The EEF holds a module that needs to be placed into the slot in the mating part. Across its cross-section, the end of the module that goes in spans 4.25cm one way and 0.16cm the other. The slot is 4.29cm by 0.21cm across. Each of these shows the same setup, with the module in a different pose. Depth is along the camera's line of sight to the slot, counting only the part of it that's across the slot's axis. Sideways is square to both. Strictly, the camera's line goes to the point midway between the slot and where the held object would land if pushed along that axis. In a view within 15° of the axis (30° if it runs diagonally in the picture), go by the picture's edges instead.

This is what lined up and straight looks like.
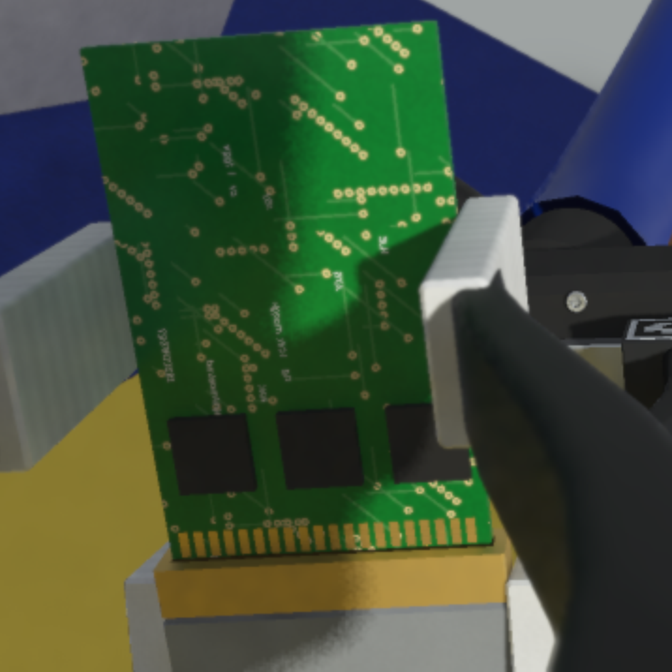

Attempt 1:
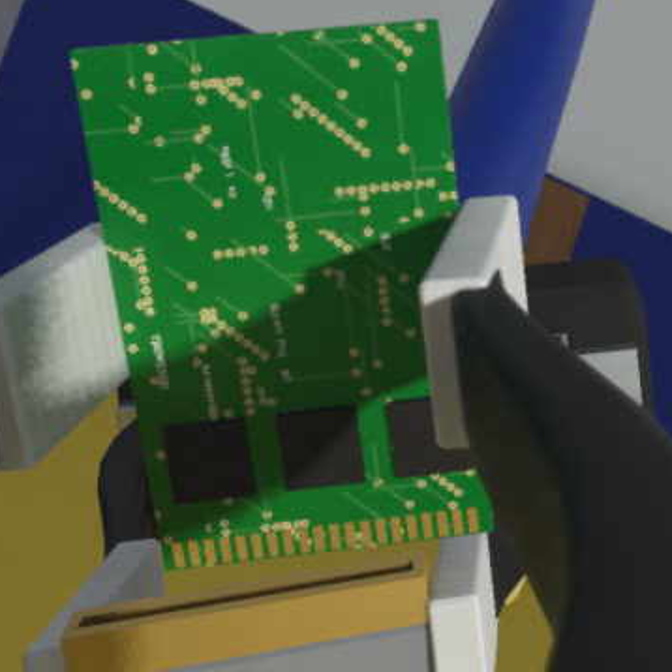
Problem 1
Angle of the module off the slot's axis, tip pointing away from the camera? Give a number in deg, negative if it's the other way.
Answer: 0

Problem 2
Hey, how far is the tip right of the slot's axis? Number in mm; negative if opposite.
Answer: 10.9

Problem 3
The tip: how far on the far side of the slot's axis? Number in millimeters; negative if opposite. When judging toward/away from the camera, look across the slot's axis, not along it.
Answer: -4.5
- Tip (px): (332, 548)
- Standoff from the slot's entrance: 5.9 mm

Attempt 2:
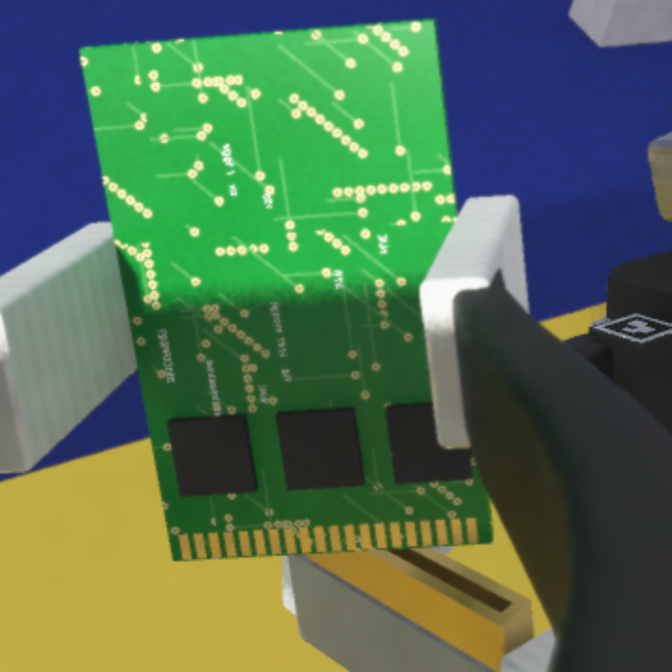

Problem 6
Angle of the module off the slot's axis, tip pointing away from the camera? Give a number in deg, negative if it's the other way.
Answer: -1

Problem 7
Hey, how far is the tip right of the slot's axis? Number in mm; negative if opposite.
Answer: -7.6

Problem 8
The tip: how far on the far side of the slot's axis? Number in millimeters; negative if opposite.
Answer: -1.6
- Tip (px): (333, 549)
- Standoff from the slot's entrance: 2.8 mm

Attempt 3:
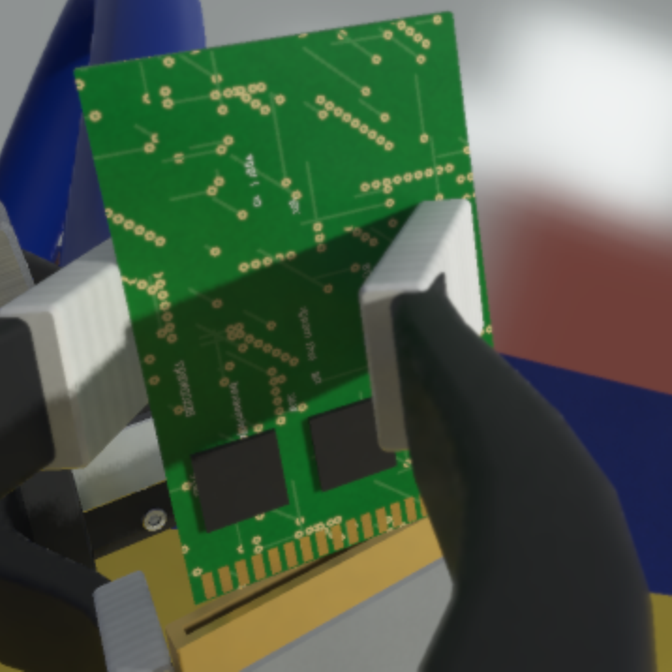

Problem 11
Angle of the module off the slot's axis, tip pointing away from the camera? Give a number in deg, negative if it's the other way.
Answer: 2

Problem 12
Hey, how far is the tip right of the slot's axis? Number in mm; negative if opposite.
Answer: 2.0

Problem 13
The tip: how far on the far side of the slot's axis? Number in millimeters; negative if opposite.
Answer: -1.1
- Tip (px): (362, 538)
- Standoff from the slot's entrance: 1.1 mm

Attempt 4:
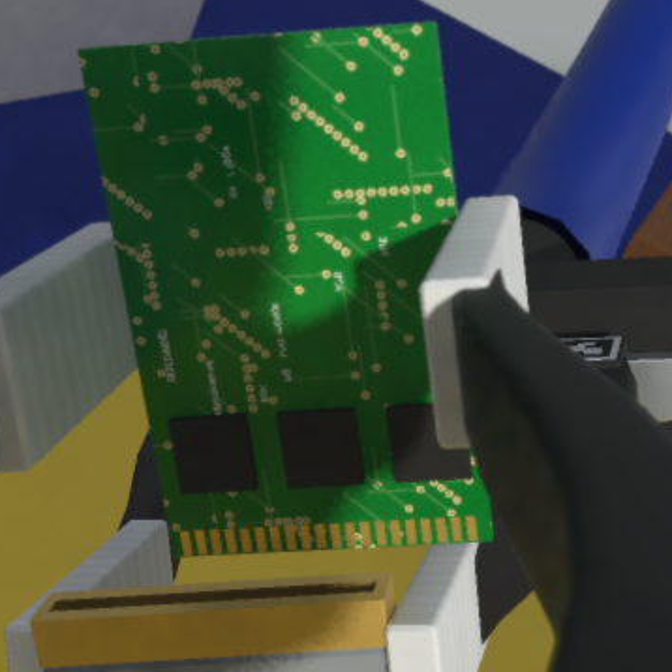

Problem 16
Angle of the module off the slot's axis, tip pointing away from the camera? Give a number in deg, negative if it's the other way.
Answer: 0

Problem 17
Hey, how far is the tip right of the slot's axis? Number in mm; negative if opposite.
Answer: 15.6
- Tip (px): (333, 546)
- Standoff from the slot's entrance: 4.4 mm

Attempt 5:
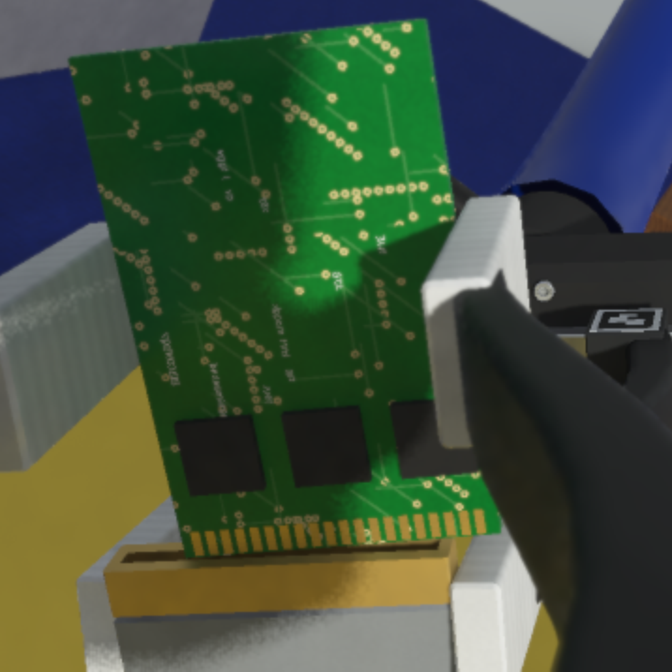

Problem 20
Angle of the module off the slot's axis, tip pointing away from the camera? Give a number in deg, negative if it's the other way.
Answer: -1

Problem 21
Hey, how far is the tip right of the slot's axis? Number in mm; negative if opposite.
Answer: 8.0

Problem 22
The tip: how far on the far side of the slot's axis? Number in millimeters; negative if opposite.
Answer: -3.6
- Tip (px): (343, 543)
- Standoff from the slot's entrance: 1.0 mm

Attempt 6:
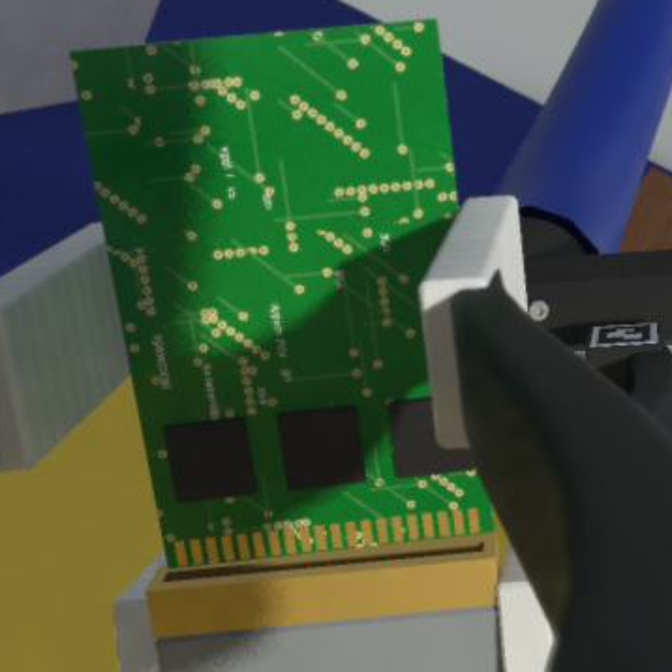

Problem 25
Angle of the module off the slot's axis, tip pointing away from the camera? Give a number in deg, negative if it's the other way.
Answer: 0

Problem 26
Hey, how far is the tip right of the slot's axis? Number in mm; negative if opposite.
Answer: 1.4

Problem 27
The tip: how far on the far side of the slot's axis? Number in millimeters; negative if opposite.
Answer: -2.7
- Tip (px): (333, 547)
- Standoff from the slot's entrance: 3.5 mm

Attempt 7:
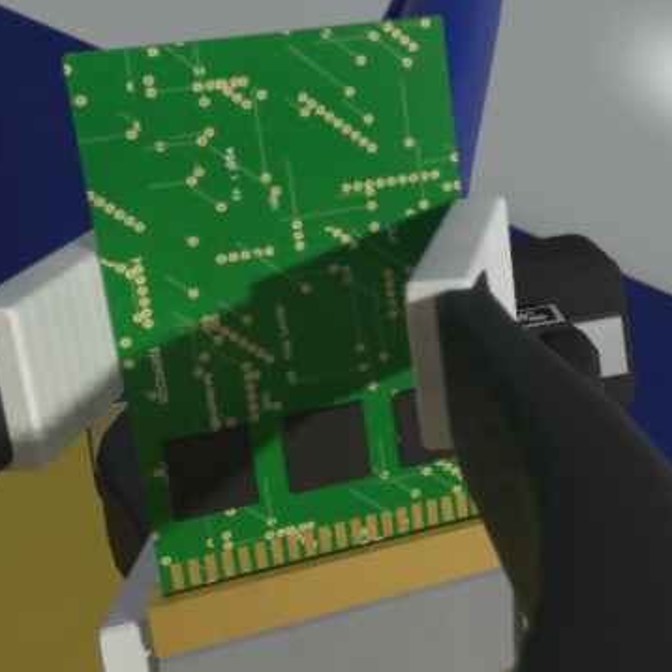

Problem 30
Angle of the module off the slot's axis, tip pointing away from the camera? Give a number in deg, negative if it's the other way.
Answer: 0

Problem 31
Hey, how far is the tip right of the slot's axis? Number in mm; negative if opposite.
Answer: 0.0

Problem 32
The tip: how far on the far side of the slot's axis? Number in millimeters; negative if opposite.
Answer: -0.1
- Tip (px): (336, 547)
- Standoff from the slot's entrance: 0.2 mm
